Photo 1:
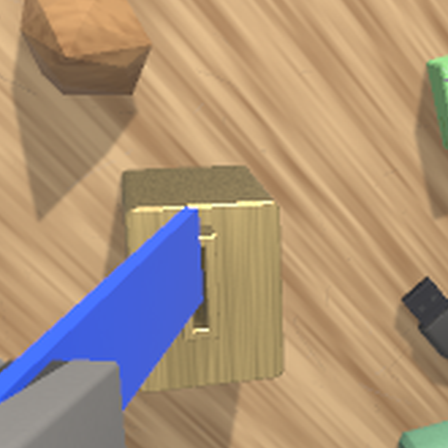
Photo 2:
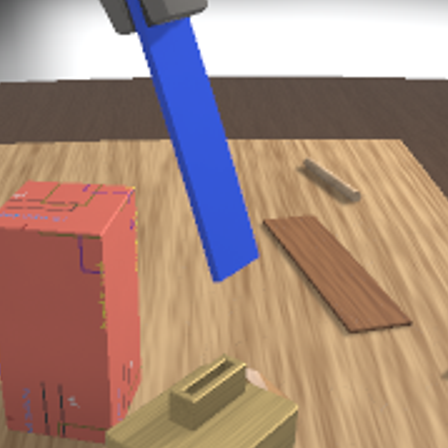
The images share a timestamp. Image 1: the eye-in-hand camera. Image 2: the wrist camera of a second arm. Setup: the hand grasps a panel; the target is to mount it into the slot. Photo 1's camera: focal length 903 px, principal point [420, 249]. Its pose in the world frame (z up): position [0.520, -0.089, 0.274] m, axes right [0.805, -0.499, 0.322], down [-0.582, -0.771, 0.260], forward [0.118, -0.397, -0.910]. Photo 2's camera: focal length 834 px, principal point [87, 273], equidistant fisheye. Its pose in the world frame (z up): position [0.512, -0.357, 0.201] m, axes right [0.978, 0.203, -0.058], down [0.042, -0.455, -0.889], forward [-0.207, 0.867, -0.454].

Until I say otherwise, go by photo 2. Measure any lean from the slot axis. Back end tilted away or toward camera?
away
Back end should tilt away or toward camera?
toward
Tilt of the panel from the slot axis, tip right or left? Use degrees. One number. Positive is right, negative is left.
+16
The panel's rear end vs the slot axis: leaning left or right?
Left
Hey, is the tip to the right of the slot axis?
Yes
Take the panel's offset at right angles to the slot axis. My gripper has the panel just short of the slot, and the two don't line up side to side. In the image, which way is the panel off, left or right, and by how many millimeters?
Right, 7.3 mm
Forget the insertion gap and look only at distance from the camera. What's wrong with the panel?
Too far from the camera.
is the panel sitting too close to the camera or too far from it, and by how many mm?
too far from the camera, 15.2 mm
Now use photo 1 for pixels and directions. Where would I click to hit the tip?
[194, 253]
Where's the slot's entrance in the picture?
[199, 289]
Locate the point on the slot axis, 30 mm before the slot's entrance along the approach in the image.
[213, 332]
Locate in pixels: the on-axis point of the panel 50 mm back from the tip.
[111, 348]
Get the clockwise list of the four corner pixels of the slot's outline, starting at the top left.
[190, 248], [204, 247], [208, 328], [194, 330]
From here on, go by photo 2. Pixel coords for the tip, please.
[237, 269]
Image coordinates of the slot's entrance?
[209, 376]
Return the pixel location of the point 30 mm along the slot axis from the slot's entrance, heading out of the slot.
[210, 286]
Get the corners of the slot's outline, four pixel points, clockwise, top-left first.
[182, 390], [225, 359], [234, 363], [191, 394]
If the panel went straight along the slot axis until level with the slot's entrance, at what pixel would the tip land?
[234, 349]
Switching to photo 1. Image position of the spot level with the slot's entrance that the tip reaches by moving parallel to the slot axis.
[183, 222]
